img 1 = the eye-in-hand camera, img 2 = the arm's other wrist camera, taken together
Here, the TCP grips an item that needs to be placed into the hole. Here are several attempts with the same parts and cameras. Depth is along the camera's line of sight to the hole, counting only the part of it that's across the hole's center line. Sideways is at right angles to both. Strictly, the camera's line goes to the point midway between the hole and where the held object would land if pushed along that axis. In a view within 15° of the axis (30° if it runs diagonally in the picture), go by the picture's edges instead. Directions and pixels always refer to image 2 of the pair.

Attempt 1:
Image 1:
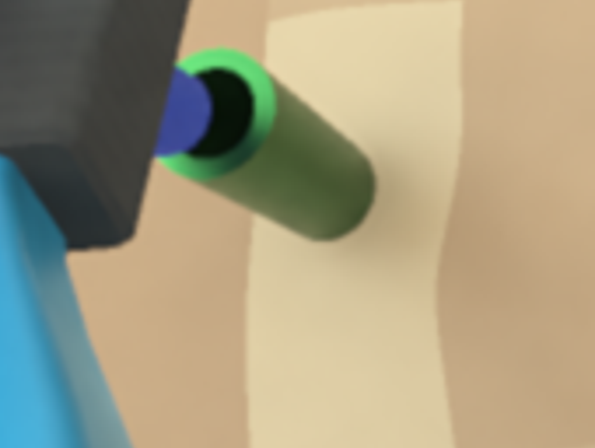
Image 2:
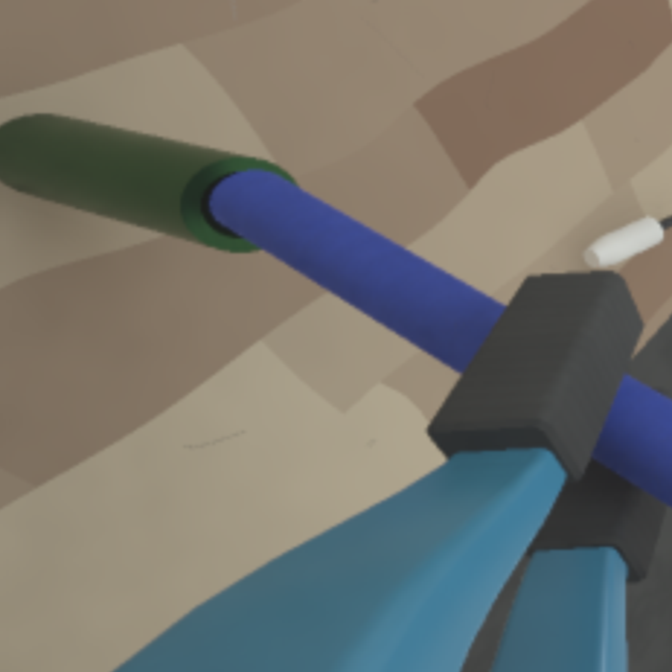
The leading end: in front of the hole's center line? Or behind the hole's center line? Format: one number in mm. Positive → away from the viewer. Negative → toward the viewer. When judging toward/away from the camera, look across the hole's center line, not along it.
-2.8
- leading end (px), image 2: (253, 200)

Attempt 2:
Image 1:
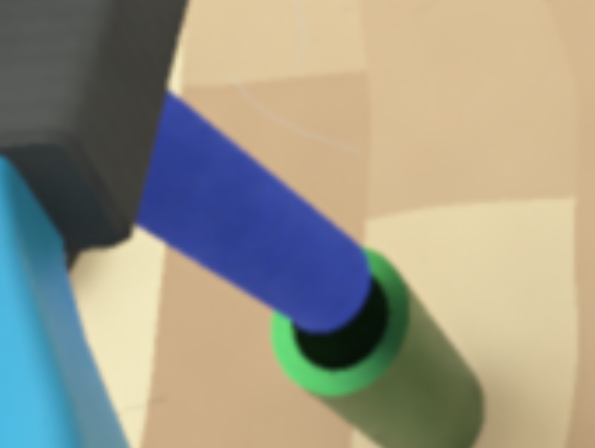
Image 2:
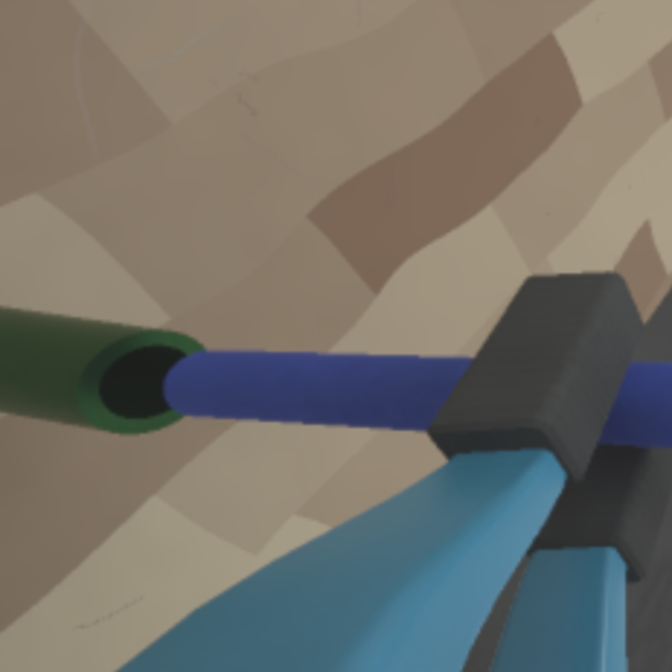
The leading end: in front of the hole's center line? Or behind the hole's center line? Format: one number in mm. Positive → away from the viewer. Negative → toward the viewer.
1.1
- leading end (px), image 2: (208, 383)

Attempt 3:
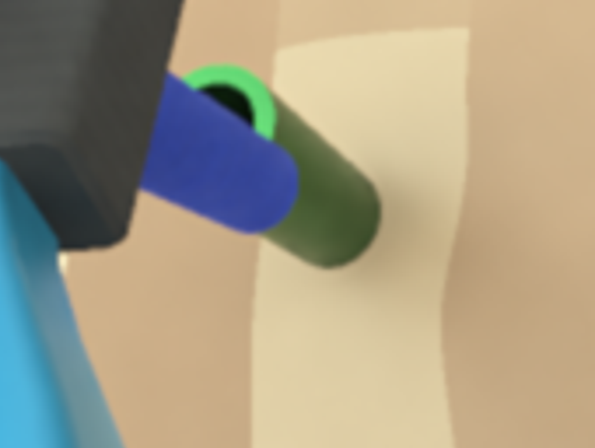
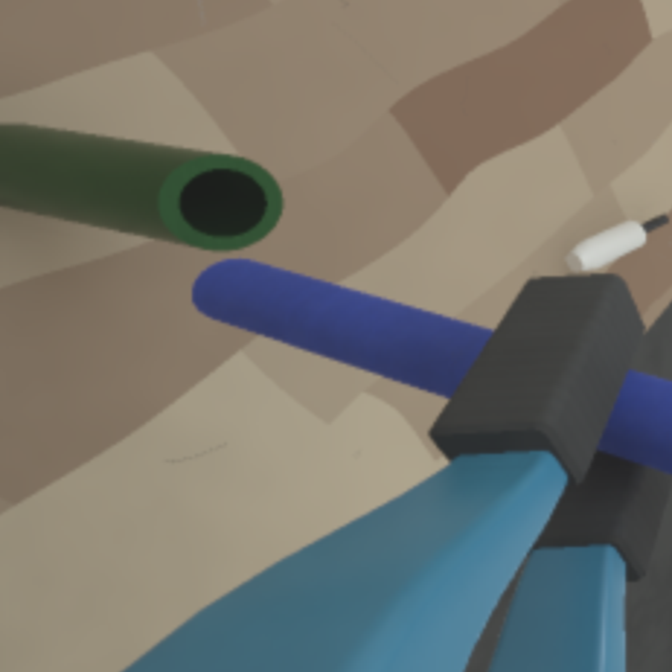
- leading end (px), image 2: (234, 289)
